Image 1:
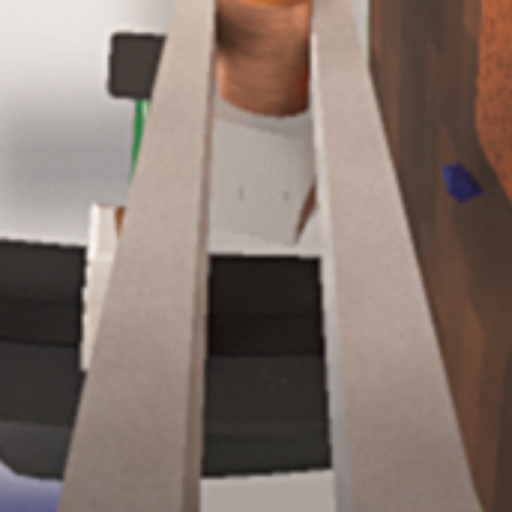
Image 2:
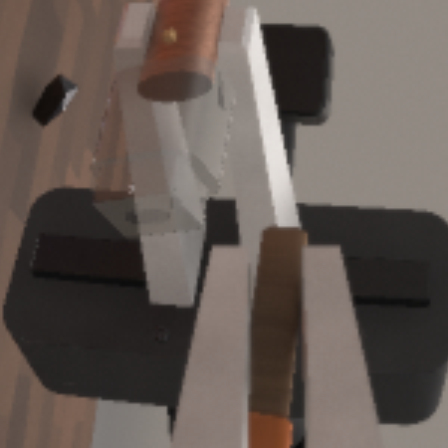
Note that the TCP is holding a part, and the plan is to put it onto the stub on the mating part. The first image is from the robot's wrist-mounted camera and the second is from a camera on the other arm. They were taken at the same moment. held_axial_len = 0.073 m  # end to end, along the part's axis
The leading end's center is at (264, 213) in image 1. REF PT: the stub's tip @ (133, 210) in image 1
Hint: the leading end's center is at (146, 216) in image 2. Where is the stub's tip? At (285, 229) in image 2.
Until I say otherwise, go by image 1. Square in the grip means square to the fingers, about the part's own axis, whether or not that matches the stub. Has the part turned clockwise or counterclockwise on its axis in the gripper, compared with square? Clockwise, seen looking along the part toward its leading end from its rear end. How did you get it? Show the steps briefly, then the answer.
Across its leading end, its midline runs from (223, 202) to (306, 224)
Square in the fingers, that would run from (219, 213) to (308, 213)
So it's rolled about 20° clockwise
=> Clockwise
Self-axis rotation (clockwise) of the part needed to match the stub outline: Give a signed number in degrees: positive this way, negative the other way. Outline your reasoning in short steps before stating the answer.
Across its leading end, its midline runs from (223, 202) to (306, 224)
Matched to the stub, that would run from (219, 213) to (308, 213)
So it's rolled about 20° clockwise
=> -20
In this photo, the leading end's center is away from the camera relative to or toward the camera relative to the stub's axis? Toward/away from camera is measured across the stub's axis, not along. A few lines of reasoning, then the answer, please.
Image 1: leading end at (264, 213), stub at (133, 210)
Image 2: leading end at (146, 216), stub at (285, 229)
Let g be the gap along the axis, d the offset away from image 1's camera, and s the offset to the right in image 1
s ≈ 26.0 mm
In image 1 it looks -3.8 mm out along the axis: 0.66 g + 0.75 d - 0.07 s = -3.8
In image 2 it looks -0.8 mm out along the axis: 0.85 g + 0.53 d = -0.8
Solving: g = 1.6 mm, d = -4.0 mm
=> Toward
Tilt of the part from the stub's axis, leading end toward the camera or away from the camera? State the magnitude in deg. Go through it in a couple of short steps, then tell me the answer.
If it were straight, the part would be seen about 41° from end-on
It's seen about 42° from end-on
Its rear end leans 42 - 41 = 1° away from the camera, so its leading end points toward the camera
=> Toward, 1°
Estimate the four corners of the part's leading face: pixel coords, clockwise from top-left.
(235, 180), (316, 201), (295, 248), (210, 225)
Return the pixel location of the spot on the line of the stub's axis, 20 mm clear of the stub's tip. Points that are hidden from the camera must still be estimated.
(124, 142)
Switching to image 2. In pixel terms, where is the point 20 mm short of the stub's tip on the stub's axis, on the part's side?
(295, 141)
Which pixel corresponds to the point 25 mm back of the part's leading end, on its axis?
(168, 111)
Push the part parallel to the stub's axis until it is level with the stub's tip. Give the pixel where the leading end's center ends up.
(145, 225)
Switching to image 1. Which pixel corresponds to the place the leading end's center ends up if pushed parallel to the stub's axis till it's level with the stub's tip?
(264, 219)
